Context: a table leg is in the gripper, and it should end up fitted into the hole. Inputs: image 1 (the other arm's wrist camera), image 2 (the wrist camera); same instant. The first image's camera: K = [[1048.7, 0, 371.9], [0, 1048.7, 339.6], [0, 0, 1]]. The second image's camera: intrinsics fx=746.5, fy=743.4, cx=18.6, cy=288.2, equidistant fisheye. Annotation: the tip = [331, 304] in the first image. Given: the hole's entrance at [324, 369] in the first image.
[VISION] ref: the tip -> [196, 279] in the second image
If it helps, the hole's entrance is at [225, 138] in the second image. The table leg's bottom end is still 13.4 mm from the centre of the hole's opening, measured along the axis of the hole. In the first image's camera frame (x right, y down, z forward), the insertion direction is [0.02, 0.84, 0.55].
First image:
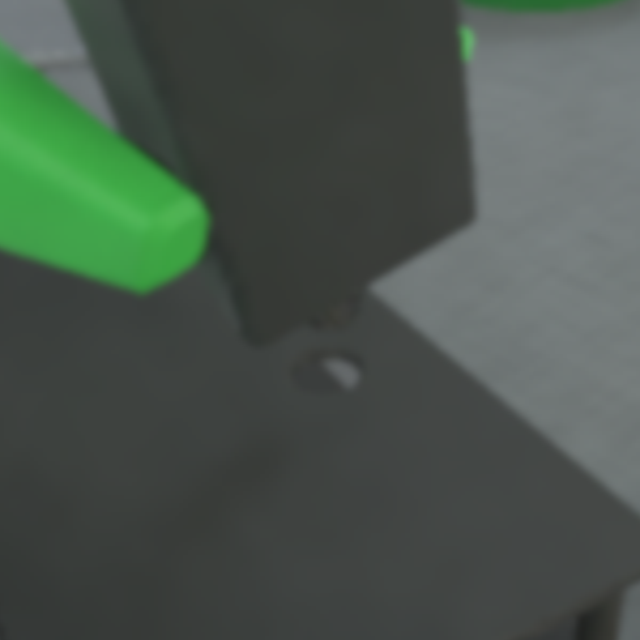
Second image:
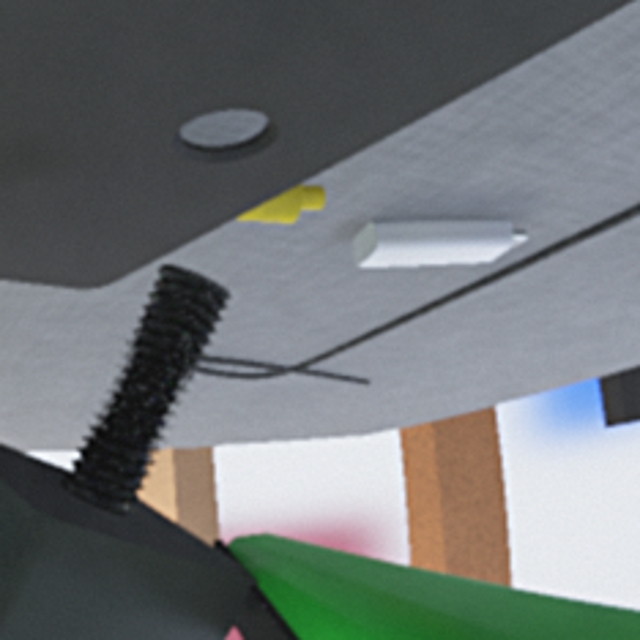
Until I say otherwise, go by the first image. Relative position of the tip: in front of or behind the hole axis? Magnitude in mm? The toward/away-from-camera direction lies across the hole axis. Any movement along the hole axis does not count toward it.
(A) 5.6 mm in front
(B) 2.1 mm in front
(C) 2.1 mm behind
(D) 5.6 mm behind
A

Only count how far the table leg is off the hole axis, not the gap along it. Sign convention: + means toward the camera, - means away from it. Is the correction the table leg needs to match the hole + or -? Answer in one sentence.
The correction is -.

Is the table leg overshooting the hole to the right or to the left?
right

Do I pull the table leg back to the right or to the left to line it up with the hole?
left

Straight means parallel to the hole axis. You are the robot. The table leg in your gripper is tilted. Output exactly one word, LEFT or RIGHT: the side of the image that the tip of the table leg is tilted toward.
RIGHT

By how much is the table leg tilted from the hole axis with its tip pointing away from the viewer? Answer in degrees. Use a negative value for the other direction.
+29.7

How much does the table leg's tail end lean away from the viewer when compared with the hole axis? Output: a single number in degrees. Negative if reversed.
-29.7
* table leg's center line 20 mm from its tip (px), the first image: [307, 211]
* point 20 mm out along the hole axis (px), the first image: [316, 234]
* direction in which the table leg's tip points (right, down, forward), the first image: [0.09, 0.45, 0.89]
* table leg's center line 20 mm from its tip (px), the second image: [111, 465]
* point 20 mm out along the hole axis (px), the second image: [254, 331]
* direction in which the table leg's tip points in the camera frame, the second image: [0.42, -0.90, 0.07]
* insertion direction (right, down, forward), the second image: [-0.04, -0.95, 0.30]
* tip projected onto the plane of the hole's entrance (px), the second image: [181, 158]
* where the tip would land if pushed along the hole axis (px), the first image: [336, 393]

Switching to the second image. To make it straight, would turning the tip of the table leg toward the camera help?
No

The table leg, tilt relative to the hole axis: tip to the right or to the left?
right

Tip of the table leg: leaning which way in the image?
Right
